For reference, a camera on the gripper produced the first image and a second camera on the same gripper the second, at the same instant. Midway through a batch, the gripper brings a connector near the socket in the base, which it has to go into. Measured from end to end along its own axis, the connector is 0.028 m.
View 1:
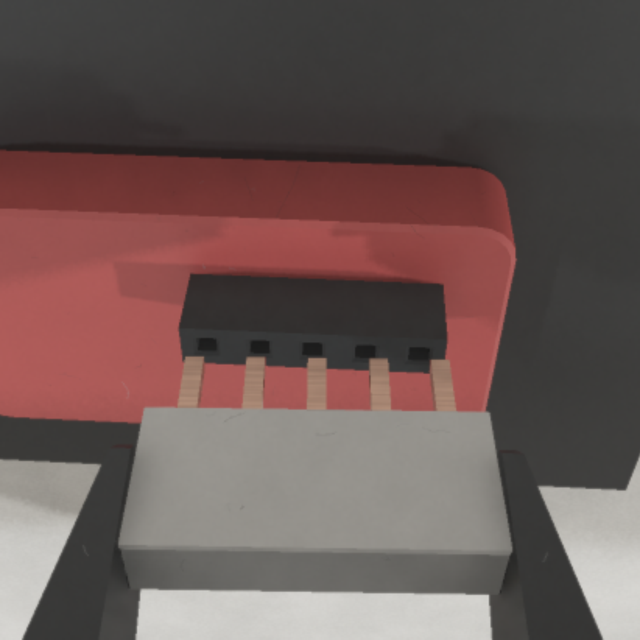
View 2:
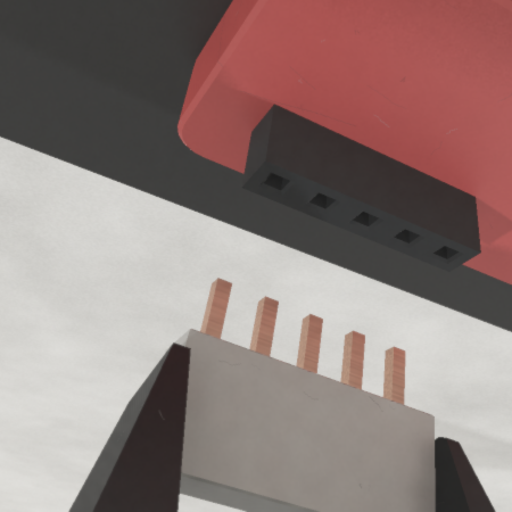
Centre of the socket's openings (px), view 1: (312, 351)
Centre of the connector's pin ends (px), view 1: (317, 363)
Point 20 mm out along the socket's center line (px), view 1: (304, 468)
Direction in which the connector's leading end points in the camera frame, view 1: [0.01, -0.62, 0.78]
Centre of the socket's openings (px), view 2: (365, 221)
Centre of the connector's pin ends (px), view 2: (312, 318)
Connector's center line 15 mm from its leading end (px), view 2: (301, 413)
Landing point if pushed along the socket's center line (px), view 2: (318, 251)
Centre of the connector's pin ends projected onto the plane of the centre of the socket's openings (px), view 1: (321, 295)

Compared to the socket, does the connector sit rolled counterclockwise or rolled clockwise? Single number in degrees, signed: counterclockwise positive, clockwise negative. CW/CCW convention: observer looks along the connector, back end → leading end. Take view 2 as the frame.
0

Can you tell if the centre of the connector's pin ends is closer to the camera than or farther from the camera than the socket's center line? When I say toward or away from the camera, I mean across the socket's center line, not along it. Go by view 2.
Farther

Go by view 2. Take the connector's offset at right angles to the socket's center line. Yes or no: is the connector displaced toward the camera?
No

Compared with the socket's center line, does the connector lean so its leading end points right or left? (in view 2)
Right

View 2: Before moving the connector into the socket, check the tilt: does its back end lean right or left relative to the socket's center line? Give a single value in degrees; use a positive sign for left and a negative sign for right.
2

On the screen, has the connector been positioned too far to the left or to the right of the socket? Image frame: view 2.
It has been positioned too far to the left.

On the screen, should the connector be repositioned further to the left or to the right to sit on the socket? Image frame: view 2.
It should be repositioned further to the right.

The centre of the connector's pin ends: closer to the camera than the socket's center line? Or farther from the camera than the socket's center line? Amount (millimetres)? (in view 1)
12 mm closer

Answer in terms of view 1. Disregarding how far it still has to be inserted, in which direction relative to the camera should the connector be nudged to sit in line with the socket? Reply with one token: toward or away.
away
